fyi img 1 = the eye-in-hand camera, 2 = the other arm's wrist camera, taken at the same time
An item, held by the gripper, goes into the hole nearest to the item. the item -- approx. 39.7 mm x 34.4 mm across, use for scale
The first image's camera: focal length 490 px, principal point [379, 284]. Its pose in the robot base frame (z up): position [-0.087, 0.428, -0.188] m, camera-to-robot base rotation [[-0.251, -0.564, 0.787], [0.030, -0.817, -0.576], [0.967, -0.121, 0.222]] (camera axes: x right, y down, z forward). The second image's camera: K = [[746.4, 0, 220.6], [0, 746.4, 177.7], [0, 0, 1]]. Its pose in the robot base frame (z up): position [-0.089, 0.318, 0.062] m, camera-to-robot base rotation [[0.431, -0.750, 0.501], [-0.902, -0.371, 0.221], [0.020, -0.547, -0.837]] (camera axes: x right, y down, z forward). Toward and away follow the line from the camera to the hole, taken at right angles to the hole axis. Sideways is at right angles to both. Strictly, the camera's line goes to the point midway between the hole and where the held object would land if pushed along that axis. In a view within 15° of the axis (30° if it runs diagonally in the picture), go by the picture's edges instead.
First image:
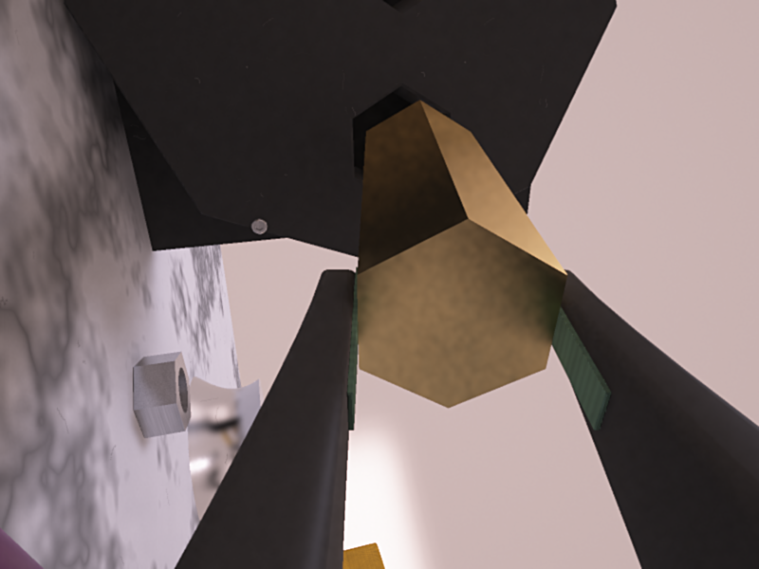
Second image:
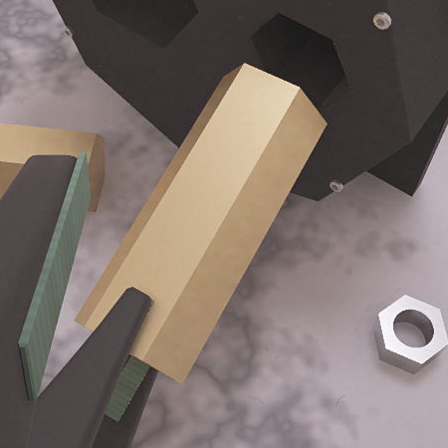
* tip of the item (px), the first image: [417, 161]
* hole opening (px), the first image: [401, 146]
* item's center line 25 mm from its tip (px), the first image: [423, 186]
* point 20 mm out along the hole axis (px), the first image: [418, 156]
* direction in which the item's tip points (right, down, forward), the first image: [-0.01, -0.51, 0.86]
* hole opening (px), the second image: [297, 64]
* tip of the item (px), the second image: [274, 99]
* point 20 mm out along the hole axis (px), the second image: [266, 100]
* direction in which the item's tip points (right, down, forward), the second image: [0.49, -0.83, 0.26]
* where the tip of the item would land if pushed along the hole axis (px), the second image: [302, 66]
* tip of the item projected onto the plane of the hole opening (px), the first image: [401, 151]

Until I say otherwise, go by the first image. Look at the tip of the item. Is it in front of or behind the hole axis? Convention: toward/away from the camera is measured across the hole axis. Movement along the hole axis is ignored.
behind

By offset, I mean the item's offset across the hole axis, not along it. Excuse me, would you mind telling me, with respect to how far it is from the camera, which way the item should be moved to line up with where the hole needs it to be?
Nearer the camera

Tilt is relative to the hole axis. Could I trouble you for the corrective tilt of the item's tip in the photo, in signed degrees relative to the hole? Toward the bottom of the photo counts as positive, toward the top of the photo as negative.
+12°

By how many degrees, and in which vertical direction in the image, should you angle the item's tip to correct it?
12° down

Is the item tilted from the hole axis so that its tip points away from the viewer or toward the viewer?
away

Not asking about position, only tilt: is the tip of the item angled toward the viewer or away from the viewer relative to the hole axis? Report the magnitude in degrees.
10° away
